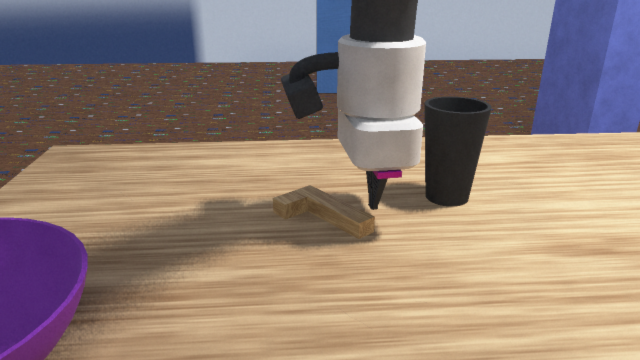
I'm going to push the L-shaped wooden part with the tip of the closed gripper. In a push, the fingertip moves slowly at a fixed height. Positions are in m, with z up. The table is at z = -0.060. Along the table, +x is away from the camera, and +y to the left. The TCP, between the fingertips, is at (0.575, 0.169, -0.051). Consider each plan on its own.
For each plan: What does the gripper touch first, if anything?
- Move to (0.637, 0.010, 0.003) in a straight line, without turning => The cup
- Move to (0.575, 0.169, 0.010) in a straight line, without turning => Nothing
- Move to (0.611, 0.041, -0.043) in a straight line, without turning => The cup
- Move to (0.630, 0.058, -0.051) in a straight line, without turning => The cup
